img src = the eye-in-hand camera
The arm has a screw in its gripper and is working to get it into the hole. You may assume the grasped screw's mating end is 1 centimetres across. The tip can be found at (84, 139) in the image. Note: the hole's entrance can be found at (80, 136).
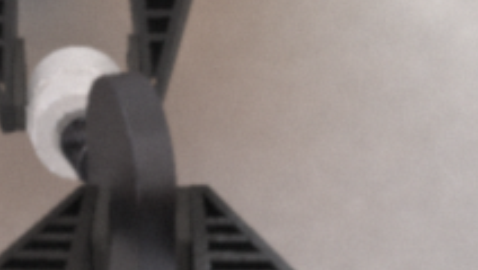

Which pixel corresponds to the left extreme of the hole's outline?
(53, 139)

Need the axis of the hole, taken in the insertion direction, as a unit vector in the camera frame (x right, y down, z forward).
[-0.05, -0.41, 0.91]

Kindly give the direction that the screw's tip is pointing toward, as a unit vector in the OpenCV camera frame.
[-0.28, -0.40, 0.87]

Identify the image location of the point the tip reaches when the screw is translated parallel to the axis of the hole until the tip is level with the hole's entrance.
(83, 128)

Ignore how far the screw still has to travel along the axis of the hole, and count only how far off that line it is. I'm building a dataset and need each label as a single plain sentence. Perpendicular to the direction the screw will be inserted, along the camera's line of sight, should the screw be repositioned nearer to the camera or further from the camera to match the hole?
It should be repositioned further from the camera.

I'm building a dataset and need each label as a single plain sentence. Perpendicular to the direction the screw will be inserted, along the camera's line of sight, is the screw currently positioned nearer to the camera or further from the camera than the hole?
It is positioned nearer to the camera.

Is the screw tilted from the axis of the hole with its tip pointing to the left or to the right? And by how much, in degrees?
14° left
